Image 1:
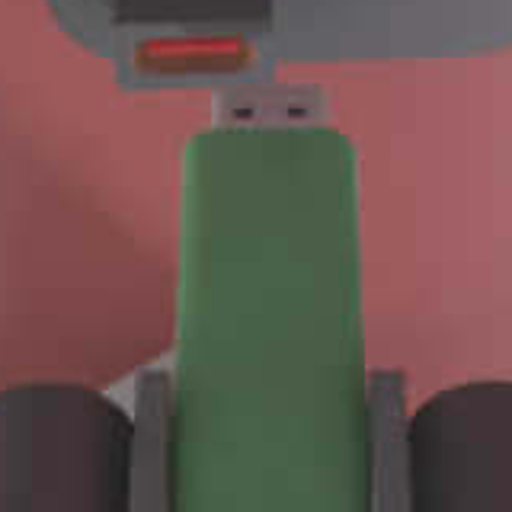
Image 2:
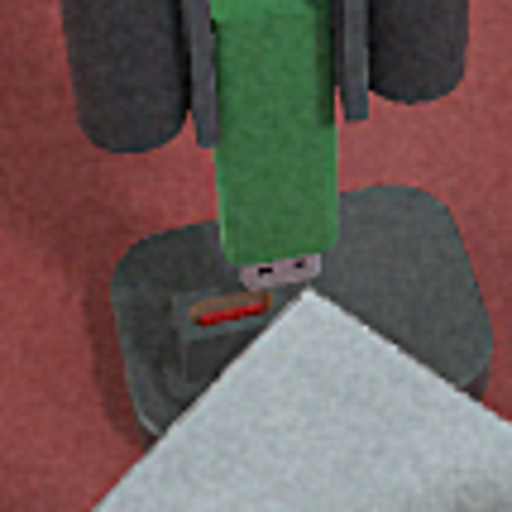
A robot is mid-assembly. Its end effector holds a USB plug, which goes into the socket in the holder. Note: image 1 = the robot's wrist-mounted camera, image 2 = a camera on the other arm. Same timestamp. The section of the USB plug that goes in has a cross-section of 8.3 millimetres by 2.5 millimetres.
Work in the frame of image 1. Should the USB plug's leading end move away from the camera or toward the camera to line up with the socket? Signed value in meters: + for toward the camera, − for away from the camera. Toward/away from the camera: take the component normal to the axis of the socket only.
0.0001

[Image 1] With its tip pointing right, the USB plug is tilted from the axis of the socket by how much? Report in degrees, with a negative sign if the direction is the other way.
0
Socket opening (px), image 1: (193, 56)
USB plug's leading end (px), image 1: (269, 97)
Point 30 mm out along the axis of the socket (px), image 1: (183, 348)
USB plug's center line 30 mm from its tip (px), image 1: (270, 401)
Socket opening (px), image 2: (231, 307)
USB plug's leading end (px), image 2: (281, 275)
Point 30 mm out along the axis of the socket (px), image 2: (217, 132)
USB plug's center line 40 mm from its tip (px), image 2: (268, 27)
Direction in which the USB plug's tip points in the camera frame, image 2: [0.02, 0.72, 0.70]
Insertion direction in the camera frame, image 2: [0.02, 0.72, 0.70]
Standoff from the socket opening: 0.0045 m
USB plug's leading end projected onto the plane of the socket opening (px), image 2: (282, 299)
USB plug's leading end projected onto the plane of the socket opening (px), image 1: (269, 58)
